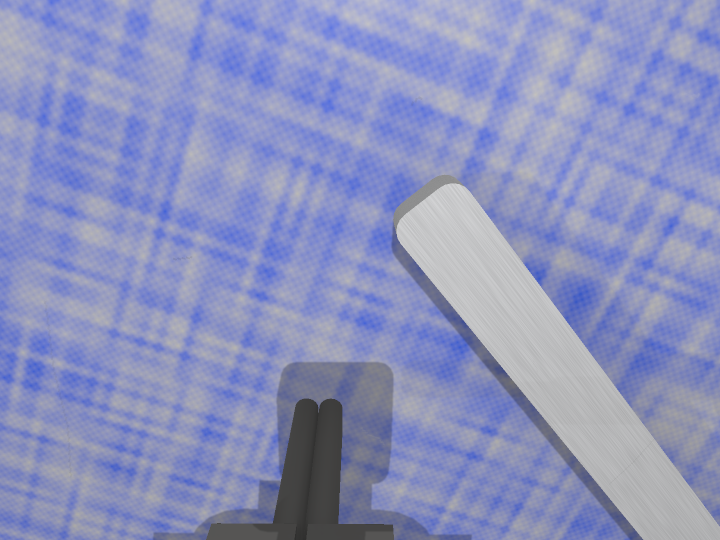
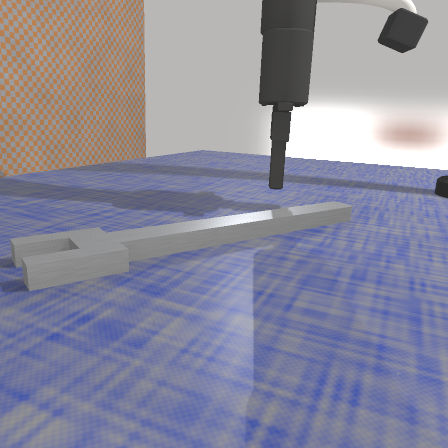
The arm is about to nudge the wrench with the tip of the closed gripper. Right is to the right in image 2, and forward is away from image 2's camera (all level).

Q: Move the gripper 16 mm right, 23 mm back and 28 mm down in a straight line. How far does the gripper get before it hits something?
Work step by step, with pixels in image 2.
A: Path of the gripper's tip: (275, 188) to (293, 224)
Height above the table: 19 mm to -10 mm
After 27 mm, a finger hits the table at (291, 212).
Answer: About 27 mm
